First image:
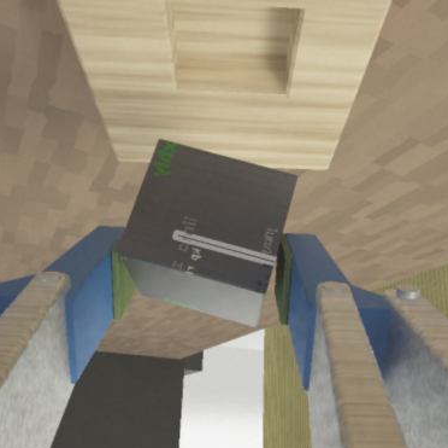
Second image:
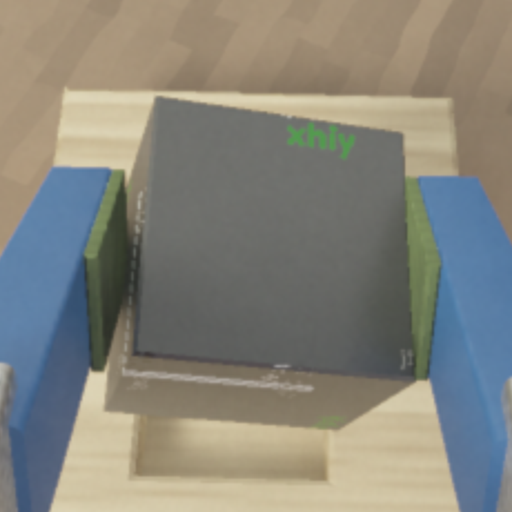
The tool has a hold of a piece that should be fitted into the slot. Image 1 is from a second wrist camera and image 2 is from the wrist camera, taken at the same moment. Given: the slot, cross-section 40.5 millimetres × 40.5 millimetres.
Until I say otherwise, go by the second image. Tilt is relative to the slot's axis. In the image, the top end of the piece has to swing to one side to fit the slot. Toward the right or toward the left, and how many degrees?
Toward the left, 14°

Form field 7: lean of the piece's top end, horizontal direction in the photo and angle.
Right, 14°

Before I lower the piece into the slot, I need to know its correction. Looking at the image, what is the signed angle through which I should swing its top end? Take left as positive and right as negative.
14°
